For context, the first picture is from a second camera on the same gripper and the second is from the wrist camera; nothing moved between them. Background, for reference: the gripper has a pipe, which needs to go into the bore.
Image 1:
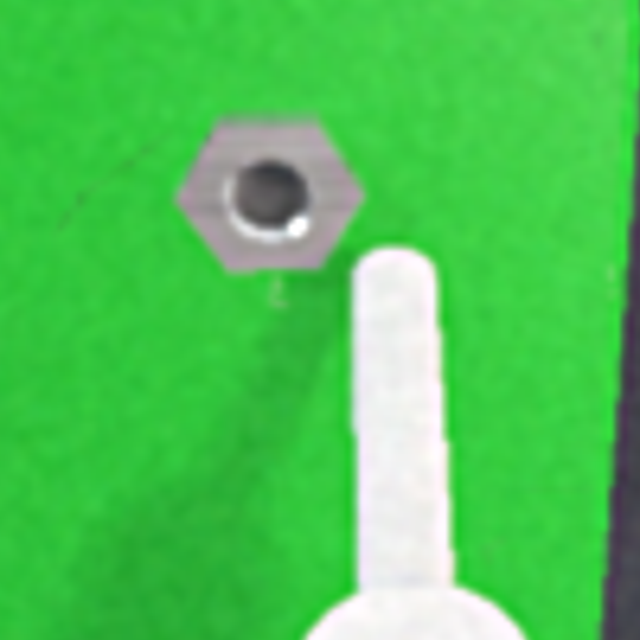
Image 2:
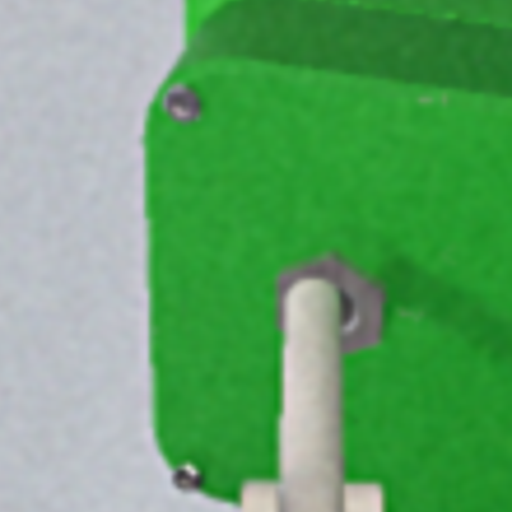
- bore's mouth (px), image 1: [270, 199]
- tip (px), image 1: [393, 279]
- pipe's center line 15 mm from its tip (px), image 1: [399, 425]
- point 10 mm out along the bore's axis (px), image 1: [267, 262]
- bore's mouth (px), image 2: [328, 310]
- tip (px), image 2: [313, 301]
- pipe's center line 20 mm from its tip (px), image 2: [312, 414]
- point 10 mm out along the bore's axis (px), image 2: [311, 357]
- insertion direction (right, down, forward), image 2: [0.18, -0.63, 0.76]
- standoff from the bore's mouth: 1.2 cm
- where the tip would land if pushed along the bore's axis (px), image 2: [335, 243]
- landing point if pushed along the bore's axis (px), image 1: [389, 199]

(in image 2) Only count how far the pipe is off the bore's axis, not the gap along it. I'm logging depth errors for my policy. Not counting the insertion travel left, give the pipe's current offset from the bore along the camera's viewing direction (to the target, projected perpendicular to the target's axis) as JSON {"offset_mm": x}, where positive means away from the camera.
{"offset_mm": -9}

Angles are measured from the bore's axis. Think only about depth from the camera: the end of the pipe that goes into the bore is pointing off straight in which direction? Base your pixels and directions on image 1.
Toward the camera

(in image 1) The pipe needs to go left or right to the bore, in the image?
Left

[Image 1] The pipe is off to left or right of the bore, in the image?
Right
